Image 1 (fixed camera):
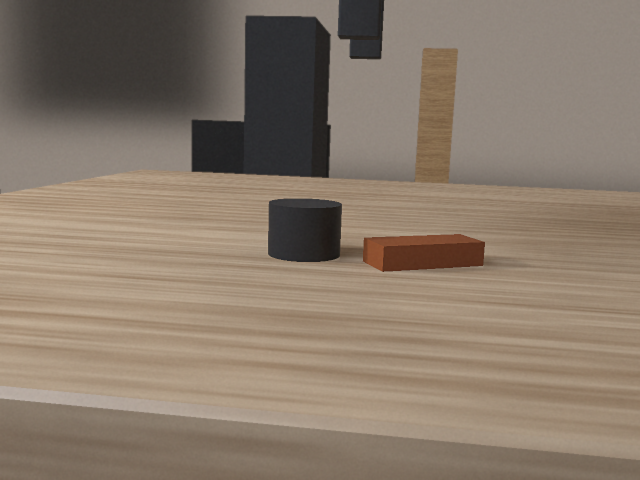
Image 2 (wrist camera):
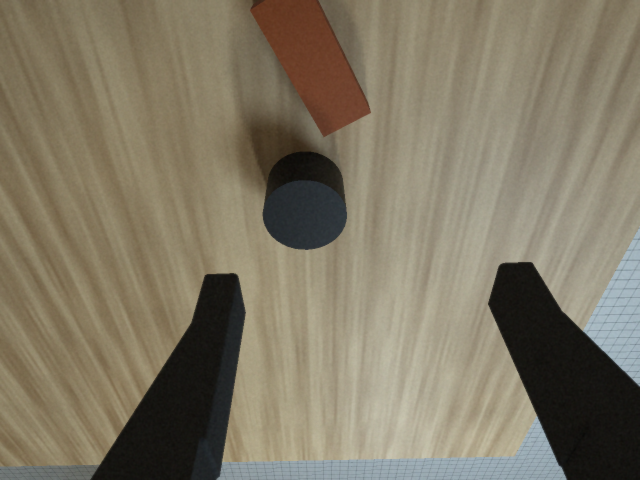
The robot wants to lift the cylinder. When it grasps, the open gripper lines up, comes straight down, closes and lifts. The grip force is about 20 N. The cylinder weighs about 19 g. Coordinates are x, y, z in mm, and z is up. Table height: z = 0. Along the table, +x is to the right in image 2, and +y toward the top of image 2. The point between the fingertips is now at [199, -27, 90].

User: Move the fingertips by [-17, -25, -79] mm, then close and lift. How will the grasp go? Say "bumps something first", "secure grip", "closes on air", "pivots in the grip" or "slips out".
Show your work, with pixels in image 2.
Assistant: Open fingertips: [230, 205] and [375, 199]
Their height above the table: 11 mm
Way in: clear.
The fingers overlap it by 13 mm from their tips.
Width at the pads: 33 mm
Once gripped, the pads press on it head-on.
Weight: about 19 g
Center of mass: [305, 200], 1 mm horizontally from the middle of where it's gripped
The pads can hold that.
Answer: secure grip
